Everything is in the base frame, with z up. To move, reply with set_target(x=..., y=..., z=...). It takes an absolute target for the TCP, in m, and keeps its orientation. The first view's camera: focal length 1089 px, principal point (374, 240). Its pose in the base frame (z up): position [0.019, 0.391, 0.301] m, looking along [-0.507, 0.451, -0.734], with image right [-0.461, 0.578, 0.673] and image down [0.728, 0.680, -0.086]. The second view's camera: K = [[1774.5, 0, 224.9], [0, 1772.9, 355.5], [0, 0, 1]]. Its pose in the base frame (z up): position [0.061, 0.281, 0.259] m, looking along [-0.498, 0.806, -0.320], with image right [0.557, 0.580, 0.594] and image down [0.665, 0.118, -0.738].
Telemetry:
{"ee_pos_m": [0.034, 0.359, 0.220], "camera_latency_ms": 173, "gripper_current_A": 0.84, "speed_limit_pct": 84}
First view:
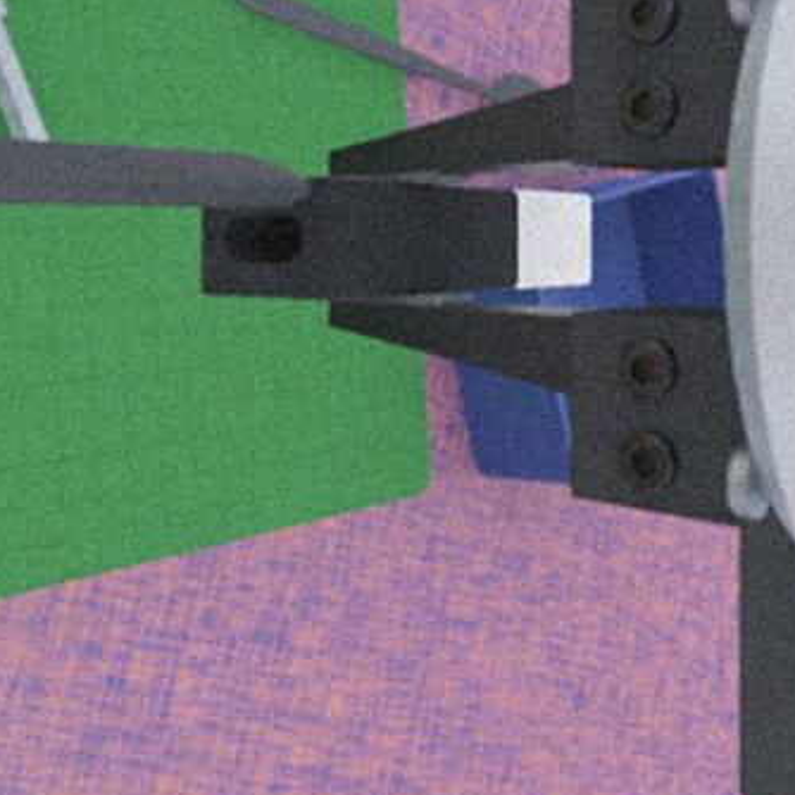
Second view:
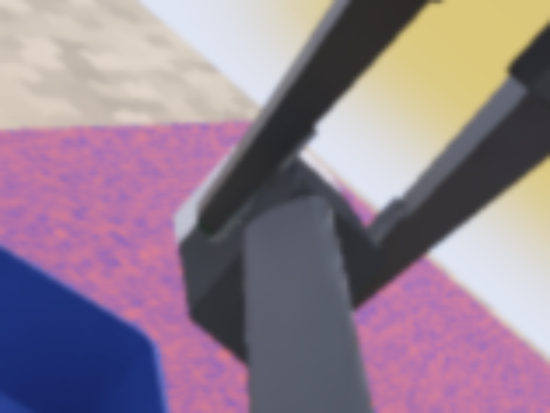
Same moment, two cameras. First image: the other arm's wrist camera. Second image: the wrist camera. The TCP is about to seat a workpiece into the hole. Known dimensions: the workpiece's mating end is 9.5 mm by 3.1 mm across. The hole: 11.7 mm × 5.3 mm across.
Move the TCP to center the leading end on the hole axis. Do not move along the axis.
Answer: set_target(x=0.038, y=0.362, z=0.214)
